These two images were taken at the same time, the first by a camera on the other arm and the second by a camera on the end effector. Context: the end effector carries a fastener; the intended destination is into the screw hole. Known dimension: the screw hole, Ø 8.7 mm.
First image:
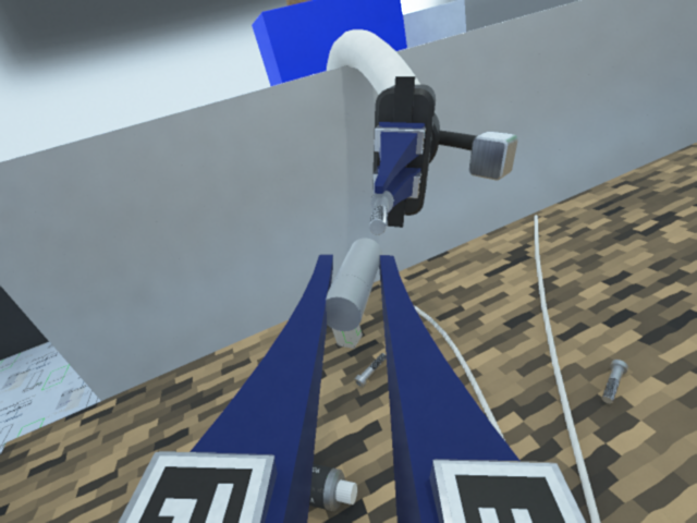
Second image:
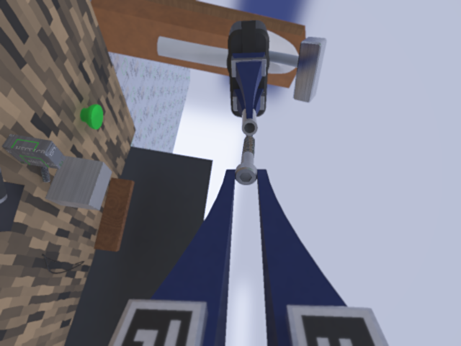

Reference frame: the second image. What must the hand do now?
Tilt the fastener's rear end 4 degrees to the right and 5 degrees nearer to the camera, pivoting on its tip. Then push it straight in.
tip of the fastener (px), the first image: [377, 227]
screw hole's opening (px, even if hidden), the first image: [366, 252]
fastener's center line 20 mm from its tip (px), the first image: [380, 213]
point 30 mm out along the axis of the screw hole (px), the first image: [378, 223]
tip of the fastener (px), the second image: [249, 140]
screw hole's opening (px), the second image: [249, 128]
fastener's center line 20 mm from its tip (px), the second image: [248, 154]
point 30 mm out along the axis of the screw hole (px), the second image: [250, 142]
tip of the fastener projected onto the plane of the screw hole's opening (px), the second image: [249, 128]
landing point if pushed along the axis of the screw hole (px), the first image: [366, 253]
